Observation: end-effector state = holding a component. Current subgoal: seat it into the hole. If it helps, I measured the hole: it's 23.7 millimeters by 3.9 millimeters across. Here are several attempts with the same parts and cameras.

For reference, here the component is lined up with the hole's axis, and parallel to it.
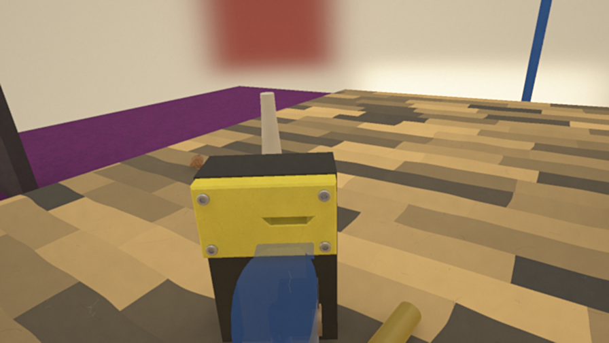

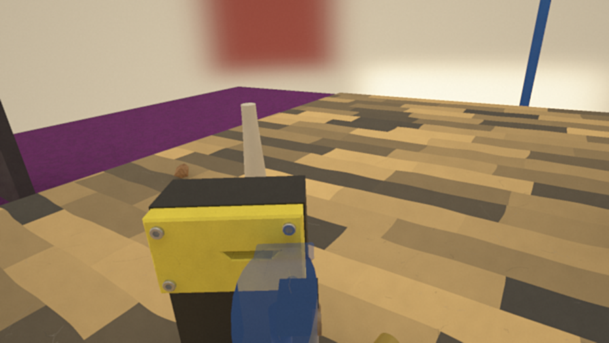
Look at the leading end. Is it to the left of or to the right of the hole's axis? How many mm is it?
13.0 mm right

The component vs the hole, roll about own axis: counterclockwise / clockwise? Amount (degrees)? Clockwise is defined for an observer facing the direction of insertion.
0 degrees
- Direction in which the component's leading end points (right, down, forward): [0.00, -0.39, 0.92]

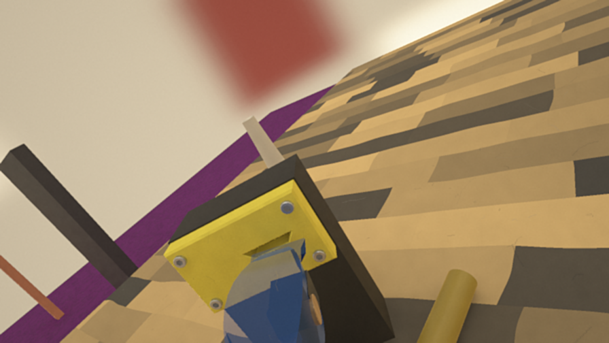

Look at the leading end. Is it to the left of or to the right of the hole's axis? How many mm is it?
4.4 mm right

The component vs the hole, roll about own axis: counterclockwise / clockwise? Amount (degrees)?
10 degrees clockwise
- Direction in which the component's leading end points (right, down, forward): [-0.04, -0.37, 0.93]

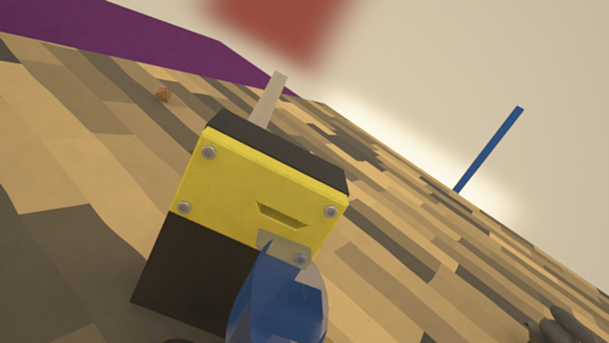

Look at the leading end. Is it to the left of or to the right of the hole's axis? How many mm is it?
2.4 mm right

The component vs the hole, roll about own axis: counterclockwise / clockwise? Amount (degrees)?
2 degrees counterclockwise
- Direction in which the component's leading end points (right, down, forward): [-0.01, -0.44, 0.90]

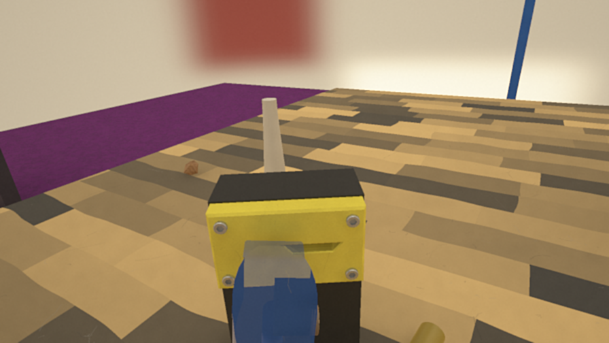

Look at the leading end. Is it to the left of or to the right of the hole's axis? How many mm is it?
15.7 mm left

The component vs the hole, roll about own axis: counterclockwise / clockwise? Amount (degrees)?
7 degrees clockwise
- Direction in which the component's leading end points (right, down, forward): [-0.09, -0.41, 0.91]

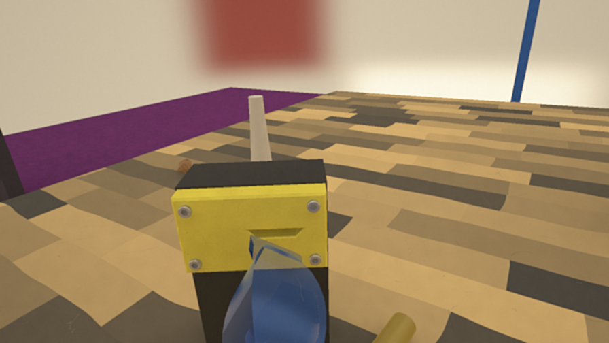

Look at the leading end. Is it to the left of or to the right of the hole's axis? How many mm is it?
0.2 mm right

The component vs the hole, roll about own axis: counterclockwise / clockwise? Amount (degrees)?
31 degrees clockwise
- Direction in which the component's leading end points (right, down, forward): [-0.08, -0.38, 0.92]

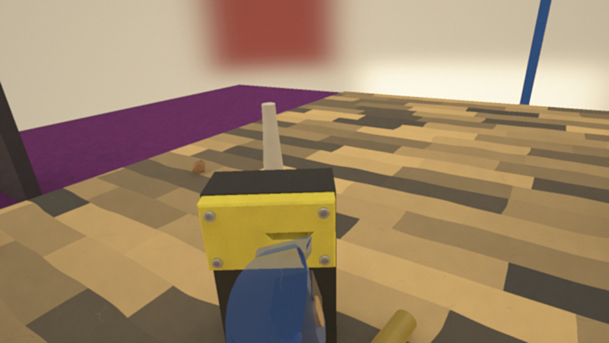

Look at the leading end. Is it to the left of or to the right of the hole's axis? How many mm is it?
1.5 mm left

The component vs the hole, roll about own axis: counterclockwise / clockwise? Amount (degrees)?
14 degrees counterclockwise
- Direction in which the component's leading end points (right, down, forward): [0.00, -0.40, 0.91]

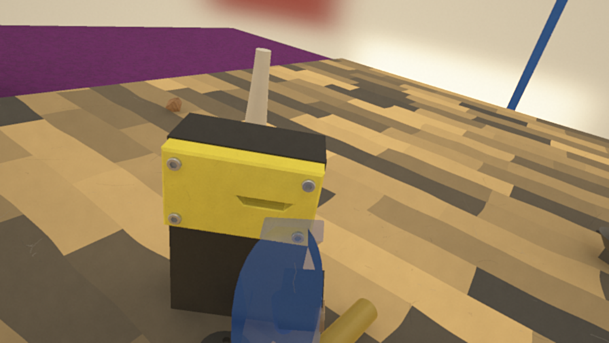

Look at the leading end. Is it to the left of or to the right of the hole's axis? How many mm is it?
12.9 mm right

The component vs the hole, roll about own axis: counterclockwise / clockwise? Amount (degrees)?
10 degrees counterclockwise
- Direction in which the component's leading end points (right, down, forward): [0.08, -0.59, 0.80]
